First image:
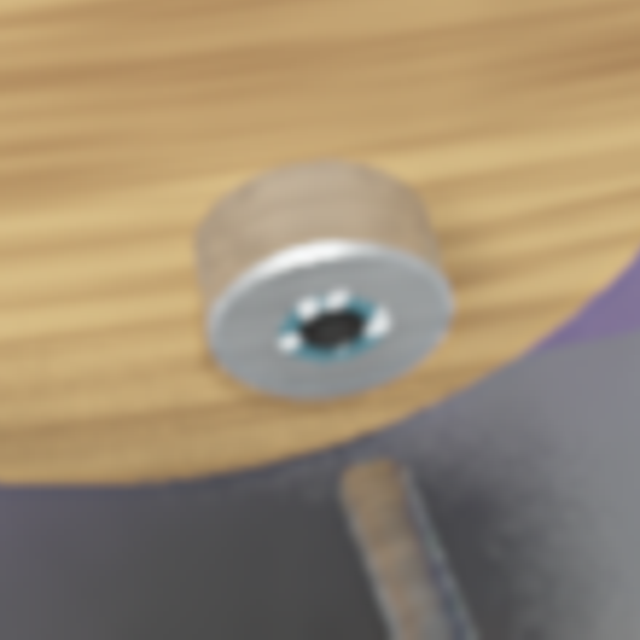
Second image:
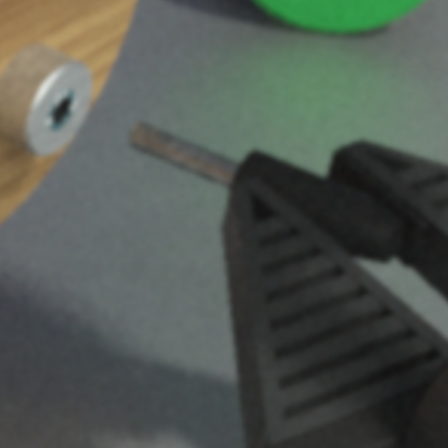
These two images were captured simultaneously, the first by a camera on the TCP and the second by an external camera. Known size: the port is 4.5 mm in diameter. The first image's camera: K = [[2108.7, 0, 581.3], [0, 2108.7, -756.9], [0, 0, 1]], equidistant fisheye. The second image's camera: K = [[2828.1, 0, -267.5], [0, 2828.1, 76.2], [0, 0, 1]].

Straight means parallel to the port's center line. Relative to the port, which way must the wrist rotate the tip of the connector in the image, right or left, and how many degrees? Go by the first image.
Right, 6.1 degrees
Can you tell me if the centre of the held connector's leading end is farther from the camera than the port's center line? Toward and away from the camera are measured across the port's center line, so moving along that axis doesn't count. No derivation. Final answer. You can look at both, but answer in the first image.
No
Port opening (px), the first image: x=332, y=328
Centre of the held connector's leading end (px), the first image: x=369, y=473
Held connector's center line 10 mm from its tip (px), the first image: x=424, y=612
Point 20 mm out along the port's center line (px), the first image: x=395, y=595
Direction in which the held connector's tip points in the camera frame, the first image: [-0.35, -0.35, 0.87]
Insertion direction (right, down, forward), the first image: [-0.25, -0.37, 0.90]
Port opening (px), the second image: x=61, y=110
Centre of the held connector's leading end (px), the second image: x=133, y=133
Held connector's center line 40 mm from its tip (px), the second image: x=387, y=240
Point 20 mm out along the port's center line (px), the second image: x=172, y=167
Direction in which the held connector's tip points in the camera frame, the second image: [-0.78, -0.35, 0.51]
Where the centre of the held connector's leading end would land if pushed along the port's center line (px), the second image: x=63, y=97
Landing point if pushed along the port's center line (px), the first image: x=331, y=307
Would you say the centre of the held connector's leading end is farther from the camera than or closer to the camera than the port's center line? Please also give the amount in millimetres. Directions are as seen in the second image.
Closer, 1.2 mm
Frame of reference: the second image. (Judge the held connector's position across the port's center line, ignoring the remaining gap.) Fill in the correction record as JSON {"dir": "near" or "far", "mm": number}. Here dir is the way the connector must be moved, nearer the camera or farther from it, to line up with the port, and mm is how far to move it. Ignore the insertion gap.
{"dir": "far", "mm": 1.2}
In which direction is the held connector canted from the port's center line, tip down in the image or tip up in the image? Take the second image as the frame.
Down
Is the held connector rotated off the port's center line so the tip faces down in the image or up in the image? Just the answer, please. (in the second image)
Down
